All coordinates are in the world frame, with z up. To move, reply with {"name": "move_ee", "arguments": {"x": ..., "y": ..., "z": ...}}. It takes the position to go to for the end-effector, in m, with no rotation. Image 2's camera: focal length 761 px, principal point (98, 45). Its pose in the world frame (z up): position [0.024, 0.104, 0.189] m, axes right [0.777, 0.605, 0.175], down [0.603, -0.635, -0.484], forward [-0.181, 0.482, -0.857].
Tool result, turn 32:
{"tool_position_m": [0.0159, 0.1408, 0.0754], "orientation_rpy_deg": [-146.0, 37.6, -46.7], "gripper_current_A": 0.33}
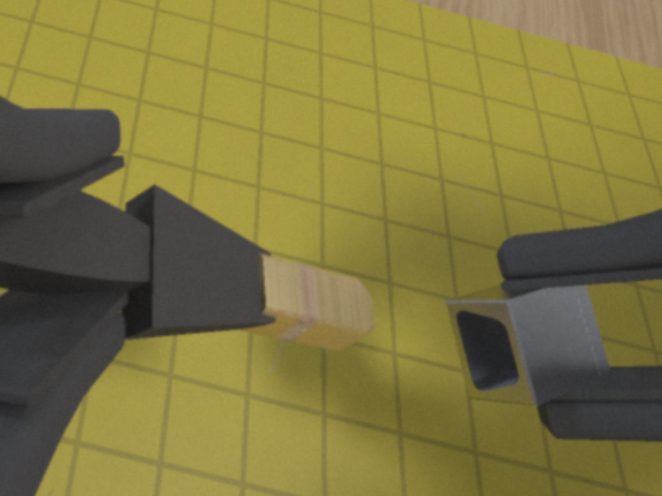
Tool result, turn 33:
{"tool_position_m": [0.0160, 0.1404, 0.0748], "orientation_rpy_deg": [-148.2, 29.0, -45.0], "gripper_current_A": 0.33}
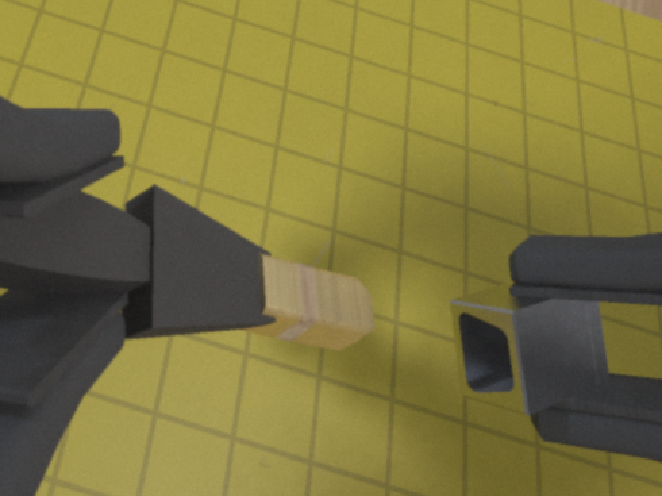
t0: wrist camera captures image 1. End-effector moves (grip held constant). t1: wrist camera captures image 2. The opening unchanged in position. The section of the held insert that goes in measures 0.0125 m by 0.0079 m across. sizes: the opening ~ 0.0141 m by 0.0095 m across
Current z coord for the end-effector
0.0748
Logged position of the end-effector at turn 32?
[0.0159, 0.1408, 0.0754]
